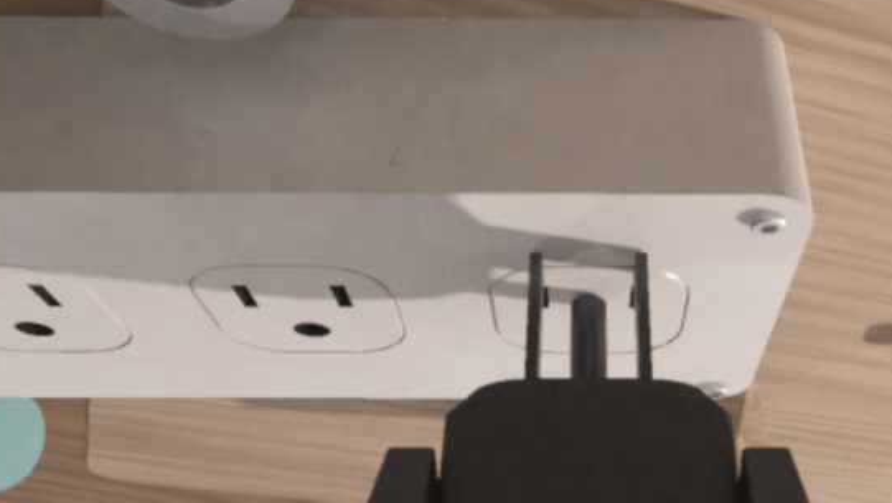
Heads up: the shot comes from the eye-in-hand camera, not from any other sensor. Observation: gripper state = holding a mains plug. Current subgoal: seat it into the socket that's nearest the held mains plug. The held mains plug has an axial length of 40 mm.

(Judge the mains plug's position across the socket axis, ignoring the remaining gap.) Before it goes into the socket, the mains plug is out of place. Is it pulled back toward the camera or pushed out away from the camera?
Pulled back
